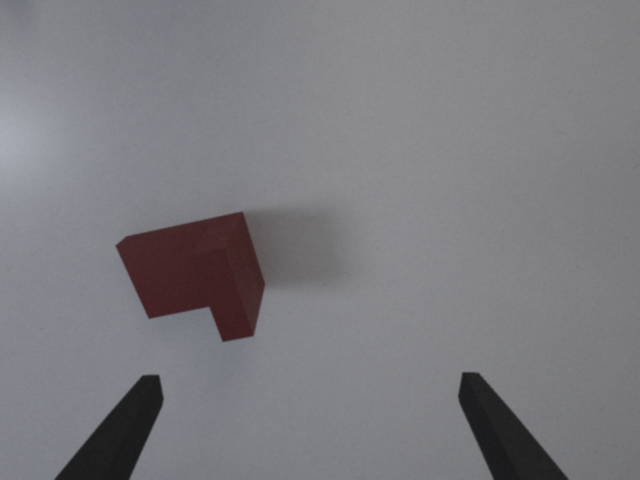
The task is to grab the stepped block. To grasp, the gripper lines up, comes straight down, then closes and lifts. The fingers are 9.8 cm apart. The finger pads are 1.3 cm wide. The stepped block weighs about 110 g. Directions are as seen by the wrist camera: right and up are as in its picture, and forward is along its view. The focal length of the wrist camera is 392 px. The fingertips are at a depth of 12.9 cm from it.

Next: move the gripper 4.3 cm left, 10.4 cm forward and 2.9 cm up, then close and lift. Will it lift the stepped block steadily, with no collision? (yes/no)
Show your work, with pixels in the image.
Open fingertips: [160, 271] and [326, 271]
Their height above the table: 3.7 cm
Way in: clear.
The fingers overlap it by 2.3 cm from their tips.
Width at the pads: 2.0 cm
Once gripped, the pads press on it head-on.
Weight: about 110 g
Center of mass: [207, 270], 1.9 cm horizontally from the middle of where it's gripped
The pads can hold that.
Answer: yes

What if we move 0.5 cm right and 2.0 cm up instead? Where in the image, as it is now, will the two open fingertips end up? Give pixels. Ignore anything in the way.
[175, 324] and [473, 323]

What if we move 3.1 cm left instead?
[67, 386] and [367, 384]

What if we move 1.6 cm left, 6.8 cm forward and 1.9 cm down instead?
[184, 374] and [379, 372]

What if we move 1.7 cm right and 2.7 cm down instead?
[212, 471] and [510, 467]
